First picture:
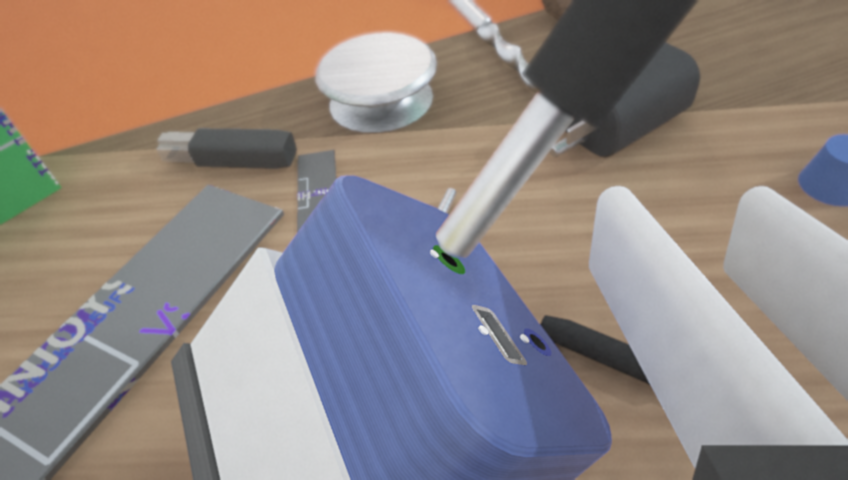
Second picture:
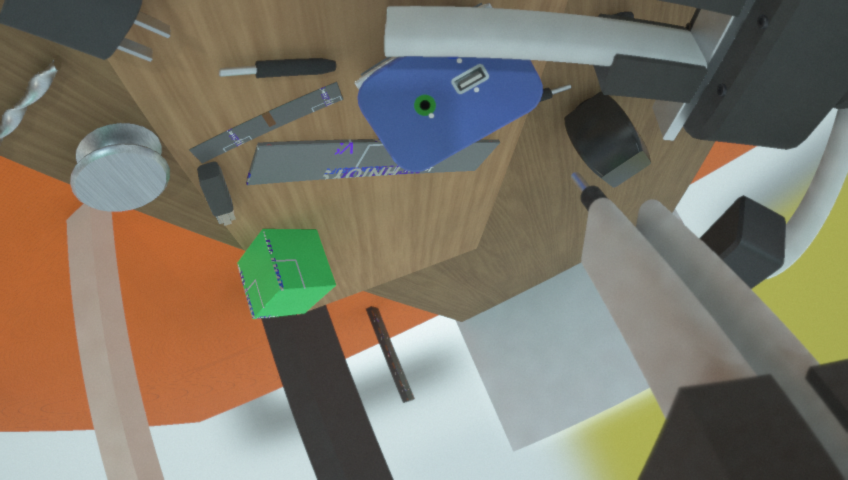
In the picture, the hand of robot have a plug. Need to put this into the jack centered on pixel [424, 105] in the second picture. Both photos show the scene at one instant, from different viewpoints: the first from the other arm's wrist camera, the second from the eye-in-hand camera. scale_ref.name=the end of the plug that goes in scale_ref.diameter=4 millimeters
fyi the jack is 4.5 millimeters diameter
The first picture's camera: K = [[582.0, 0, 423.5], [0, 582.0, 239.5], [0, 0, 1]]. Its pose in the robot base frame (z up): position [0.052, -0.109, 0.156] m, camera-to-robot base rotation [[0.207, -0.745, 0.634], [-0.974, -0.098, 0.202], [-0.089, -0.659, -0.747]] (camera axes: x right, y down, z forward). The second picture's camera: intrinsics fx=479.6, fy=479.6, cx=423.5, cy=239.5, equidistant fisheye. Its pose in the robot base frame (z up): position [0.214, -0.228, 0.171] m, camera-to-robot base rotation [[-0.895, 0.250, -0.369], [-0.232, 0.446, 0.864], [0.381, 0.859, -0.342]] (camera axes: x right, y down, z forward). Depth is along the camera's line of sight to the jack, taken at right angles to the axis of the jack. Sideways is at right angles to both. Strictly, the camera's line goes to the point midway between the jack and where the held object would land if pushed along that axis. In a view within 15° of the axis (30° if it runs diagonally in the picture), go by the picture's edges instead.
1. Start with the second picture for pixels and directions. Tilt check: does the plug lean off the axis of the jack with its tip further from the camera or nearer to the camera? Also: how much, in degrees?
Nearer, 5°
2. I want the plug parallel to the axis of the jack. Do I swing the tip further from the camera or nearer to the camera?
Further
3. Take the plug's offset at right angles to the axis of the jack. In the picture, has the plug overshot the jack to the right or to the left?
It has overshot to the right.
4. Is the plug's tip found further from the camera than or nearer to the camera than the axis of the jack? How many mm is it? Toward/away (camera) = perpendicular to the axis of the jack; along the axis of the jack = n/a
Further, 50.4 mm
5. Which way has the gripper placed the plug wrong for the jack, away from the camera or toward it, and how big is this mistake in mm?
Away from the camera, 50.4 mm.
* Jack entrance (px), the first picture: (449, 259)
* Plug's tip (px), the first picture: (449, 248)
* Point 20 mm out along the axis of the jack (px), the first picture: (509, 190)
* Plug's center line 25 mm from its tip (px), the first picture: (612, 29)
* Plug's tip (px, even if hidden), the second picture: (575, 176)
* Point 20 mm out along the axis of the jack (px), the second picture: (425, 114)
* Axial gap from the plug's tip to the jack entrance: 23.8 mm
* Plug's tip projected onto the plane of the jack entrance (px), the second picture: (559, 158)
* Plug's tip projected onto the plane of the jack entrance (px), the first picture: (323, 394)
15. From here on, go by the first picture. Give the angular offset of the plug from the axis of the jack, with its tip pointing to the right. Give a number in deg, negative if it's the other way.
4
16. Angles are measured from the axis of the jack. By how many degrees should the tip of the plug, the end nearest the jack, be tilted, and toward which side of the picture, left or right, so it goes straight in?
4° to the left
